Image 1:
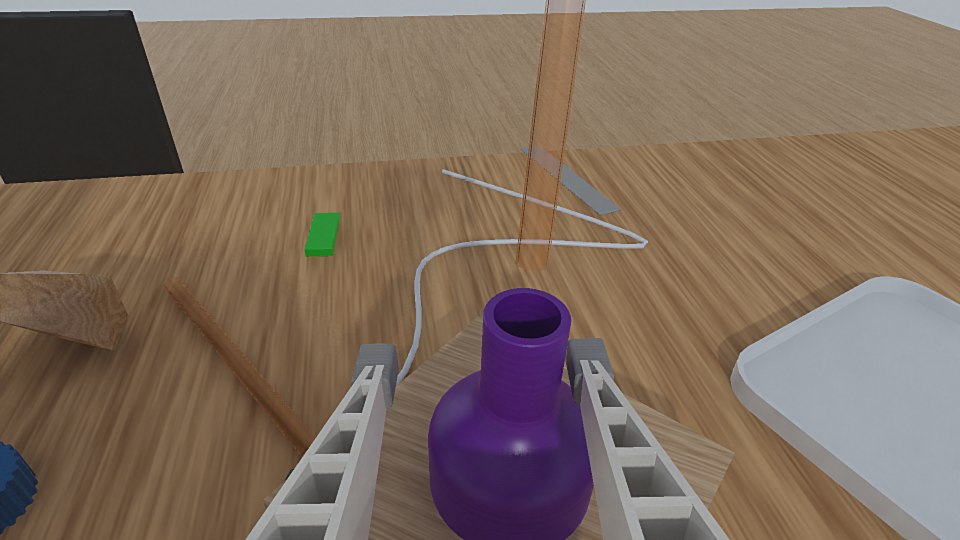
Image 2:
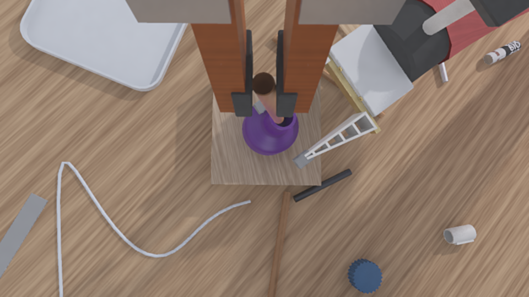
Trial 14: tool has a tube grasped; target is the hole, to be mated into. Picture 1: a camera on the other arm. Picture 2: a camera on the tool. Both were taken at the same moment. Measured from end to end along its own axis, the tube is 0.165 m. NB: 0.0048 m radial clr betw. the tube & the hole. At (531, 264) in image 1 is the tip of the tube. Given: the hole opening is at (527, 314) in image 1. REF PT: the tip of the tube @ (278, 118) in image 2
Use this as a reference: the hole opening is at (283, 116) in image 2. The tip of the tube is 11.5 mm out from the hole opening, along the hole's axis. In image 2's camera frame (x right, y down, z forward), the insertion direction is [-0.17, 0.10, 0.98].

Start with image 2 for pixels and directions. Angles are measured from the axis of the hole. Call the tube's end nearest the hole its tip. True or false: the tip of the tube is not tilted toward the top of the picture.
False
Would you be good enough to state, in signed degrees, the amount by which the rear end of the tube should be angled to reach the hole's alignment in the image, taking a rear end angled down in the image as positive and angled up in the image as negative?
-6°
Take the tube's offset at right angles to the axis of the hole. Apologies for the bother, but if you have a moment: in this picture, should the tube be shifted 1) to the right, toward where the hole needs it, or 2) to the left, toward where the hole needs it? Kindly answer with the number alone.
1
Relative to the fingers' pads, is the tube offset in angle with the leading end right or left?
Right
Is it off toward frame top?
No
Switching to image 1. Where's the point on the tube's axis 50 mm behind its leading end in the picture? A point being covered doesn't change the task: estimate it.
(557, 69)
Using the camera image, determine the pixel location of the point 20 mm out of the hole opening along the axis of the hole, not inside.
(533, 255)
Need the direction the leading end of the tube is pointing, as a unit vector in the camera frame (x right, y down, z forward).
[-0.08, 0.92, 0.39]
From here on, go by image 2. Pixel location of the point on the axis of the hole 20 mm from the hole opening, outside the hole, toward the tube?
(288, 112)
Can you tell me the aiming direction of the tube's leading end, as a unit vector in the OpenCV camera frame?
[0.07, 0.00, 1.00]
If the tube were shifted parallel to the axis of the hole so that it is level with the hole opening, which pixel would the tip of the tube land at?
(275, 120)
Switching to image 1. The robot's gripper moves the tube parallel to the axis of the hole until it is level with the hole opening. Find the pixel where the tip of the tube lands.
(528, 296)
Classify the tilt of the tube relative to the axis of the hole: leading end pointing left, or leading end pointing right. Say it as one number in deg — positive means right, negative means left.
-1
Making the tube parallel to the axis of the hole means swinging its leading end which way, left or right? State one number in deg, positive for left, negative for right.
-1
